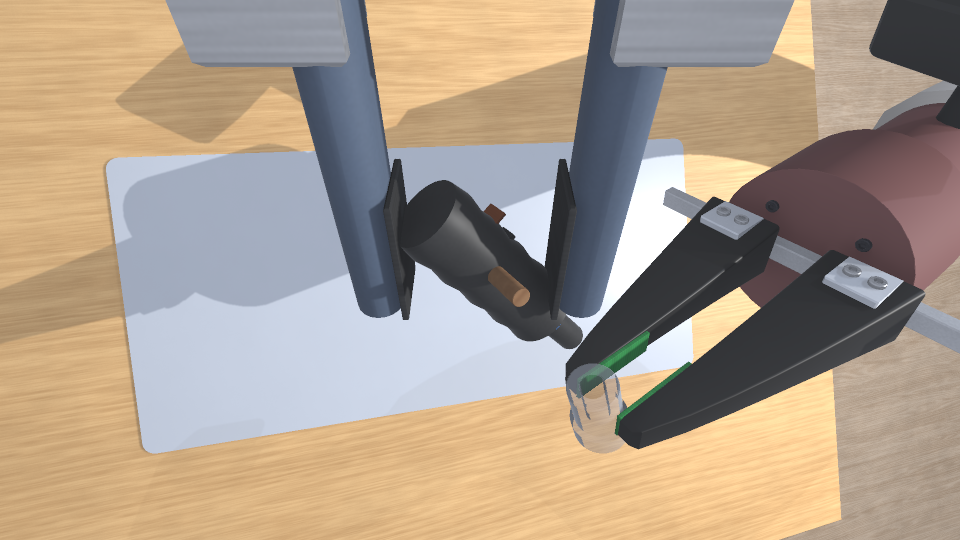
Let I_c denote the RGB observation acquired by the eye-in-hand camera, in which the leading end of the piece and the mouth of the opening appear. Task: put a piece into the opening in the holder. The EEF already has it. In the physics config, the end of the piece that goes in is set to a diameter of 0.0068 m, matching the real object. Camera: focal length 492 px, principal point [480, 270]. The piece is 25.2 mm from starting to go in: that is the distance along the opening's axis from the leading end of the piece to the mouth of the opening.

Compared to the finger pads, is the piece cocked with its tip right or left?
Right
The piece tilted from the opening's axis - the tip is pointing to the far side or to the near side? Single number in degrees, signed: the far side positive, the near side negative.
1
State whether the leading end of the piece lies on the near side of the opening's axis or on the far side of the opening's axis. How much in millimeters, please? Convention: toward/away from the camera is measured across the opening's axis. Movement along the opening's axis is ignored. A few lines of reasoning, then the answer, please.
Tip at [572, 338], opening at [592, 386]
Gap along the axis ≈ 25.2 mm
Pushed straight in, it lands at [583, 384]
Its miss has a component of 3.1 px to the far side
Scale that way ≈ 3.1 px/mm
Offset = 3.1 / 3.1 = 1.0 mm
Final answer: Far side, 1.0 mm
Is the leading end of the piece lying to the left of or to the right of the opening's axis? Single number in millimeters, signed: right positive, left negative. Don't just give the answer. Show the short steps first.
Tip at [572, 338], opening at [592, 386]
Gap along the axis ≈ 25.2 mm
Pushed straight in, it lands at [583, 384]
Its miss has a component of 7.9 px left
Scale that way ≈ 3.44 px/mm
Offset = 7.9 / 3.44 = 2.3 mm
Final answer: -2.3
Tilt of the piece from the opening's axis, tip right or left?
Right
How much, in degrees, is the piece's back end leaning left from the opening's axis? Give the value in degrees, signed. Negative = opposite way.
22
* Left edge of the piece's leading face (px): [562, 342]
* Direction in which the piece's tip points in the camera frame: [0.60, 0.50, 0.62]
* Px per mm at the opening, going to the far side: 3.1
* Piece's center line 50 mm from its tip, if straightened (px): [535, 191]
